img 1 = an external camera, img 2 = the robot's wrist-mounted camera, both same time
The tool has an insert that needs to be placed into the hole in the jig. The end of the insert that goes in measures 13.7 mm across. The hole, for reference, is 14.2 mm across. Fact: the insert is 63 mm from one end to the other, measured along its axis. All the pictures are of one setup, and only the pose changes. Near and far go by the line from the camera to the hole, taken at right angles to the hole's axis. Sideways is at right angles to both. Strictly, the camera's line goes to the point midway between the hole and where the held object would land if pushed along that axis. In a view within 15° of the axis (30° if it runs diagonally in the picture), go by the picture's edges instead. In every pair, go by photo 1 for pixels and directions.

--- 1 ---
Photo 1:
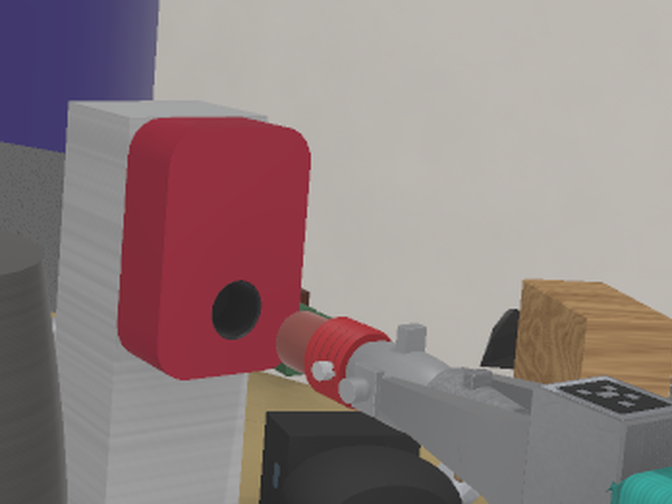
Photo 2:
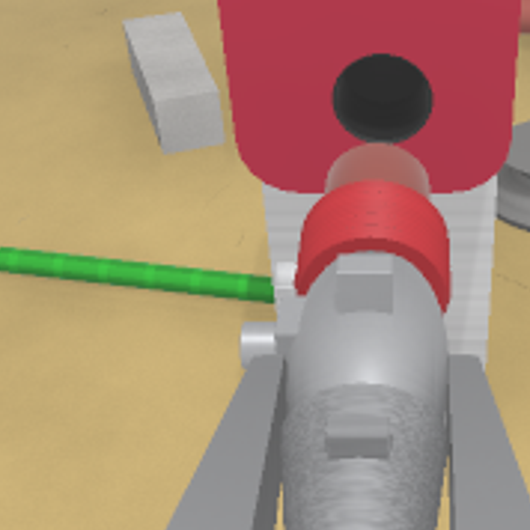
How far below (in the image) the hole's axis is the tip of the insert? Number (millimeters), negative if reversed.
0
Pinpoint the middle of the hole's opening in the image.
(236, 310)
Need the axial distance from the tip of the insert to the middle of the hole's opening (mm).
24 mm

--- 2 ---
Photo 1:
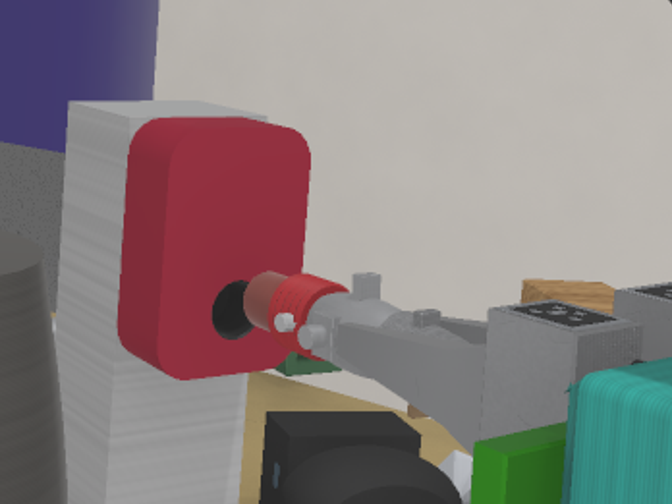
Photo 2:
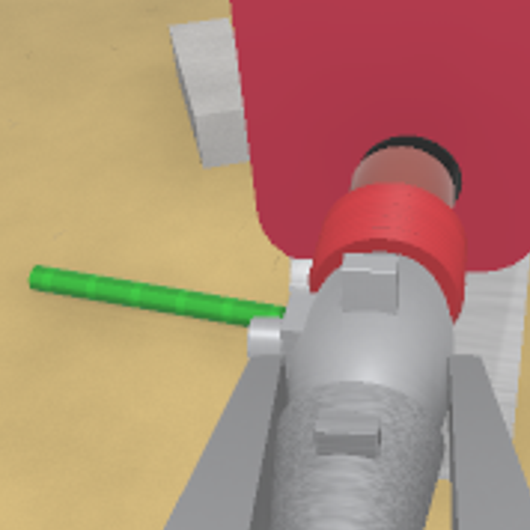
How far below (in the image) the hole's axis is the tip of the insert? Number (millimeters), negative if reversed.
-5
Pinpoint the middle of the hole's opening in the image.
(236, 310)
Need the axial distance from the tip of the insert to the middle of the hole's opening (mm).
11 mm

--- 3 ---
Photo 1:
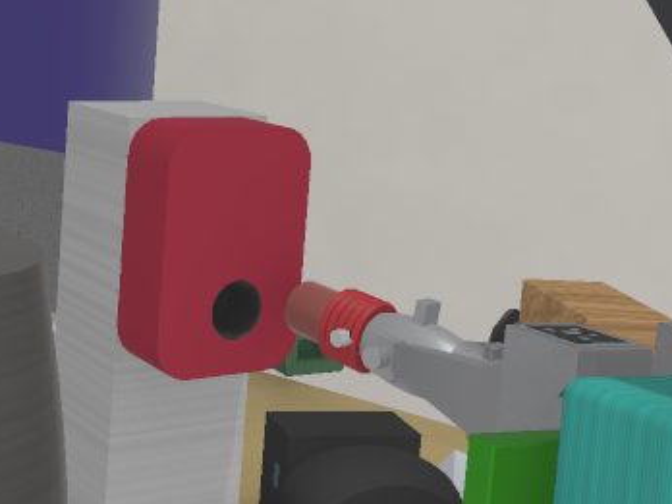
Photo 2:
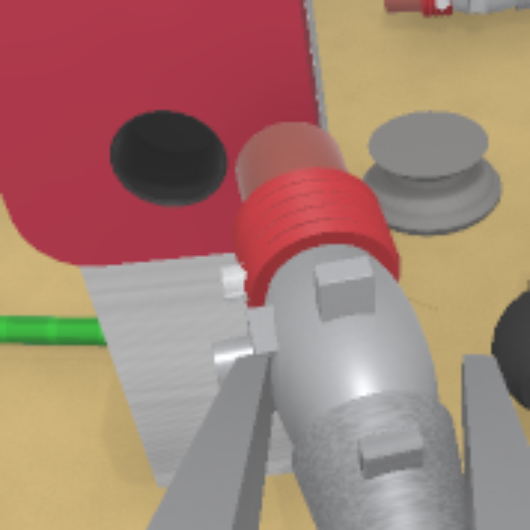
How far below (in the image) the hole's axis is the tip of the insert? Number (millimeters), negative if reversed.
-8
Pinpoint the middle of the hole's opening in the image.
(236, 310)
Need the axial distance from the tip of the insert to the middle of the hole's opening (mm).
6 mm

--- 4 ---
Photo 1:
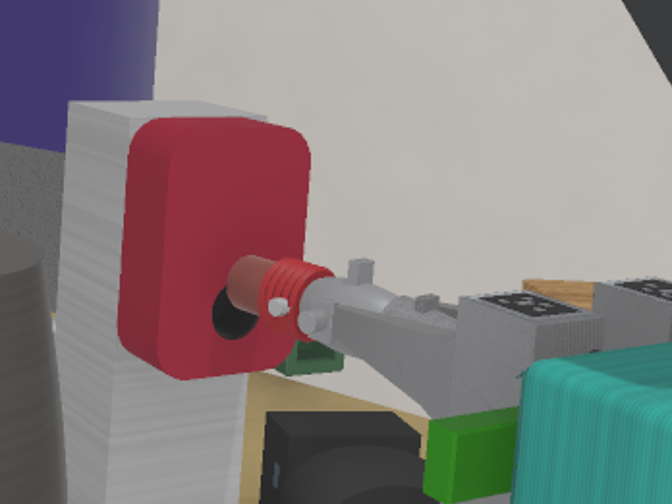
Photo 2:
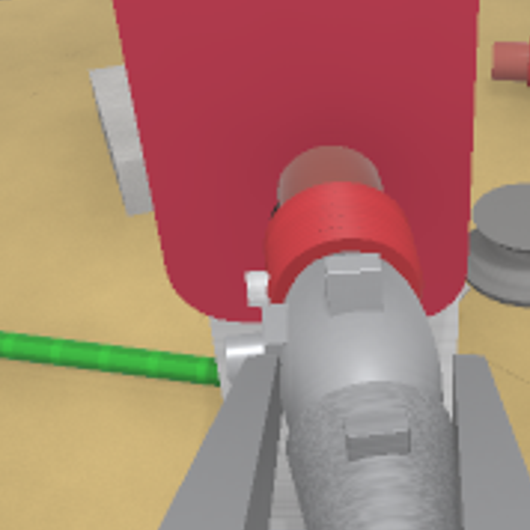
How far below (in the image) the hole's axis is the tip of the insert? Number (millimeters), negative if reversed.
-7
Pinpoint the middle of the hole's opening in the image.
(236, 310)
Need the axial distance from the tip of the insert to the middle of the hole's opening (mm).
1 mm

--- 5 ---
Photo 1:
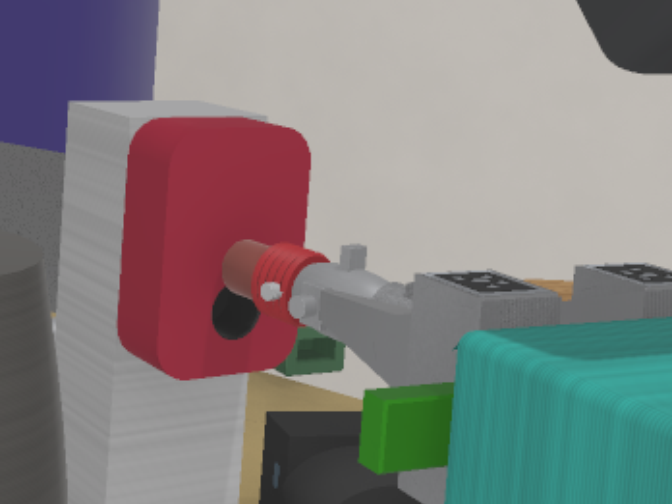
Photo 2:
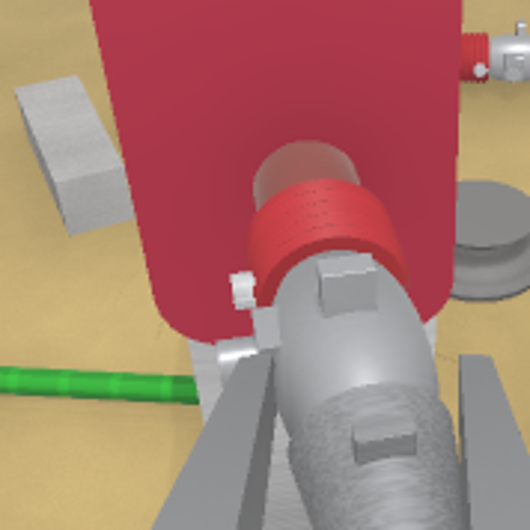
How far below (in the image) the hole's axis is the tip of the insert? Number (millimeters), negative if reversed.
-11
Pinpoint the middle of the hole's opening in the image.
(236, 310)
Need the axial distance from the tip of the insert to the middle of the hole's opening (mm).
1 mm
